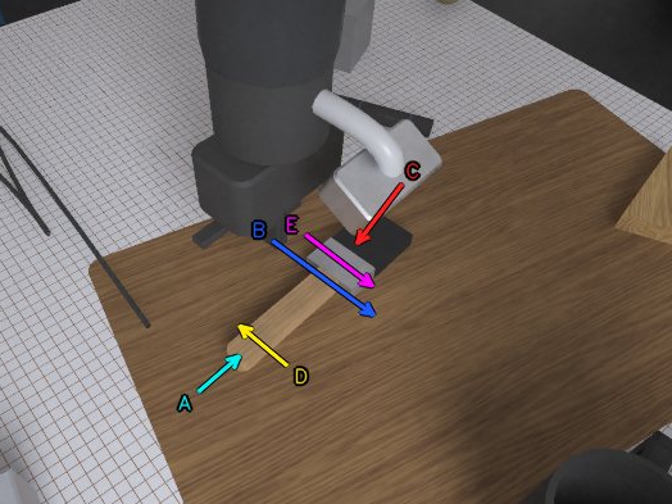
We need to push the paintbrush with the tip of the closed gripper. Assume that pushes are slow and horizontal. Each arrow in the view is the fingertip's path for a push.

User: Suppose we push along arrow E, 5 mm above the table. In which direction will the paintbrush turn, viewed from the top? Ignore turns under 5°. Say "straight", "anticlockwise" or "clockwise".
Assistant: clockwise

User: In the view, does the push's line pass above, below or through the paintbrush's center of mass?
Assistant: Above it

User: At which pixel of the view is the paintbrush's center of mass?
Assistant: (331, 276)

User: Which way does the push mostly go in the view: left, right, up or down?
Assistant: right

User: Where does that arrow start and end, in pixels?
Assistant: From (306, 235) to (371, 285)
